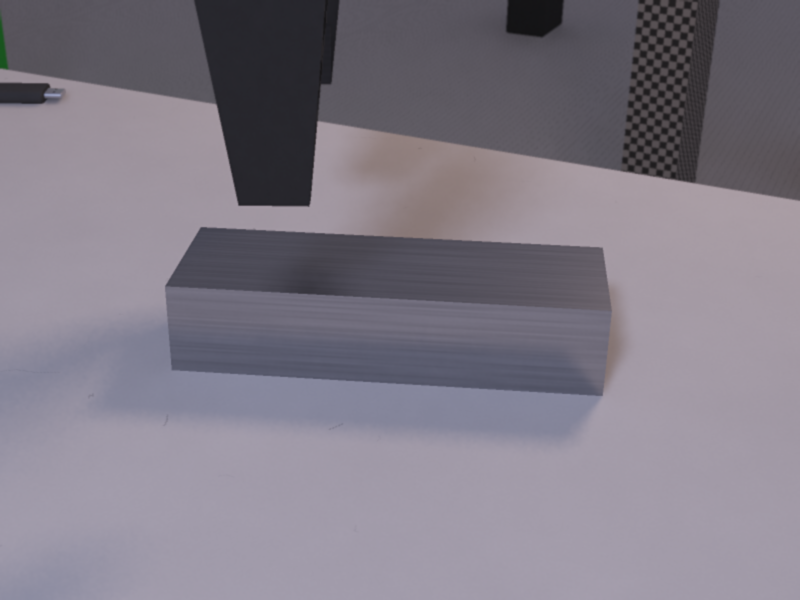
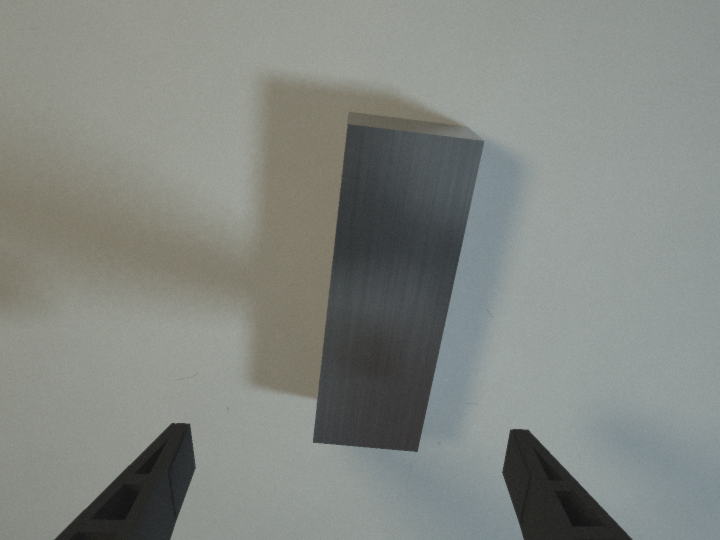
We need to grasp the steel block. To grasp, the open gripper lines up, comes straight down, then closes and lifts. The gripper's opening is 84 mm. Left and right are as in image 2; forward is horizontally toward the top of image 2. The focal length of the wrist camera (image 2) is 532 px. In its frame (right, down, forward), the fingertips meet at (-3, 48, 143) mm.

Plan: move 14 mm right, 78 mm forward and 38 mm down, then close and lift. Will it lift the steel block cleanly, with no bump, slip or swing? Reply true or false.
false
